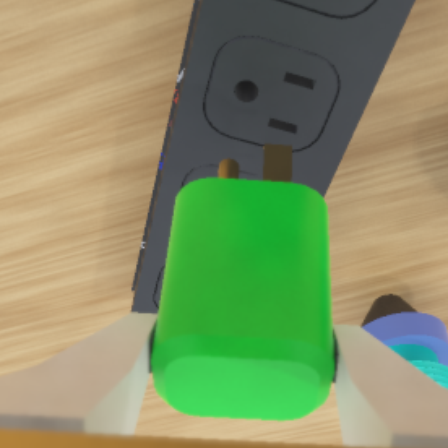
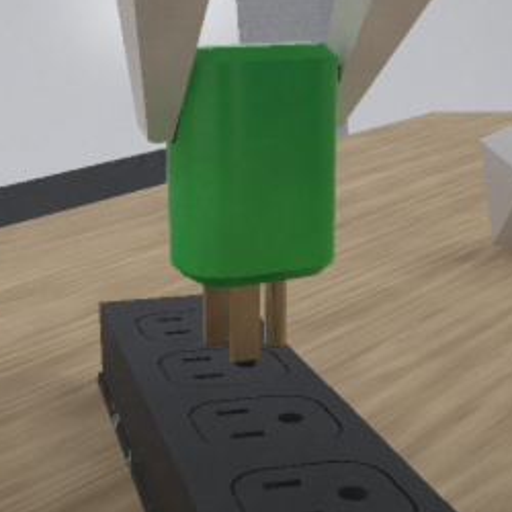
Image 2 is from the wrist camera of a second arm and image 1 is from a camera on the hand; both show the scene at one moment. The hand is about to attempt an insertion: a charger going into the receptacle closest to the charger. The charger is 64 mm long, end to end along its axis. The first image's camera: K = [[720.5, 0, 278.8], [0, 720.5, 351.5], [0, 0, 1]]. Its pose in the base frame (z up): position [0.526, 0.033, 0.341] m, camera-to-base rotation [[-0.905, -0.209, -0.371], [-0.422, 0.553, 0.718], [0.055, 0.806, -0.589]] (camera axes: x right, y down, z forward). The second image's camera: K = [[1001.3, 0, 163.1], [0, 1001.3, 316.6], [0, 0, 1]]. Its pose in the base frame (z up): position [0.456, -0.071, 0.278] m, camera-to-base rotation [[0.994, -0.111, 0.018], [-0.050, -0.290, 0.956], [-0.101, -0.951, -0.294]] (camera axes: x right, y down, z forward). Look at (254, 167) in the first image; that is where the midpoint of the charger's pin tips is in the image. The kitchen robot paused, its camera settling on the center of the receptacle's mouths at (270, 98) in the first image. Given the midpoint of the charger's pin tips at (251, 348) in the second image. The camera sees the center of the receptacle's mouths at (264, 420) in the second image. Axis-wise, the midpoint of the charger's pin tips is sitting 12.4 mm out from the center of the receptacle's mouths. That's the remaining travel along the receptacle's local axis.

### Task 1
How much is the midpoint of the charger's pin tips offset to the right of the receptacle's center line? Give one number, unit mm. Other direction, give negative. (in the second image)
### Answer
-2.5

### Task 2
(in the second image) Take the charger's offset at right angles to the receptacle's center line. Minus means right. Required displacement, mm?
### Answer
-2.5 mm

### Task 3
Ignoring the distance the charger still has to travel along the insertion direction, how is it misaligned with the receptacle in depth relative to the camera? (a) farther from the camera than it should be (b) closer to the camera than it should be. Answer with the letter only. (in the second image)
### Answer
a

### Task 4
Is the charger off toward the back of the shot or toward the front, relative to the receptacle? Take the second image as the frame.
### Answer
Toward the back

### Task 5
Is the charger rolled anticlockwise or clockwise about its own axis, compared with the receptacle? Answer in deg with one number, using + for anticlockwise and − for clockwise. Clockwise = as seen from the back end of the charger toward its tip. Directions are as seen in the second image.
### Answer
13
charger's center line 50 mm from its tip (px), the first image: (245, 332)
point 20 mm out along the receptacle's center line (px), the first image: (268, 151)
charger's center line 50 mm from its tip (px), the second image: (250, 114)
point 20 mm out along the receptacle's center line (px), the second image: (263, 329)
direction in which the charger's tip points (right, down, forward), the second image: [0.03, 0.96, 0.28]
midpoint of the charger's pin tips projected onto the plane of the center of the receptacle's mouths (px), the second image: (252, 402)
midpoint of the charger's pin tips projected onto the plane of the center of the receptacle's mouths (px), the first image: (256, 134)

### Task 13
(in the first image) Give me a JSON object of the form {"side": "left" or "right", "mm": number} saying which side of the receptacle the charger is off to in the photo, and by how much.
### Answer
{"side": "left", "mm": 3.0}

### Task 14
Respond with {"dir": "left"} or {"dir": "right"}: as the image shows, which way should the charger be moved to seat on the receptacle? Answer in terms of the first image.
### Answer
{"dir": "right"}
